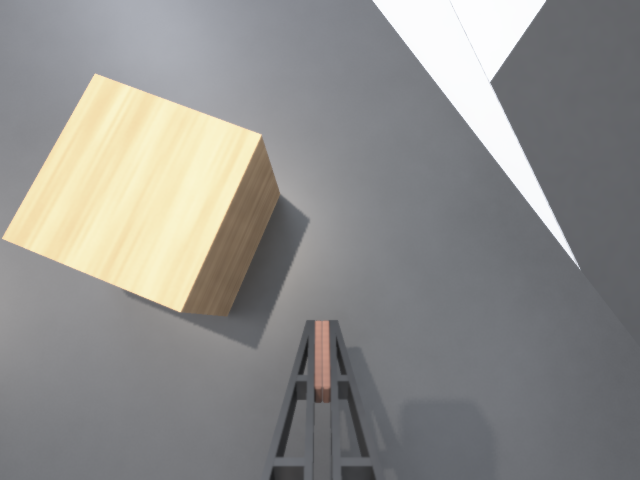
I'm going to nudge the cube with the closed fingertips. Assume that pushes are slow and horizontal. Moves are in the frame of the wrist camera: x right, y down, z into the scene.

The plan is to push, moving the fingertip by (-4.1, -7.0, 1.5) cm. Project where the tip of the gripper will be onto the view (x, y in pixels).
(211, 131)

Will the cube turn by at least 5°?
Yes.
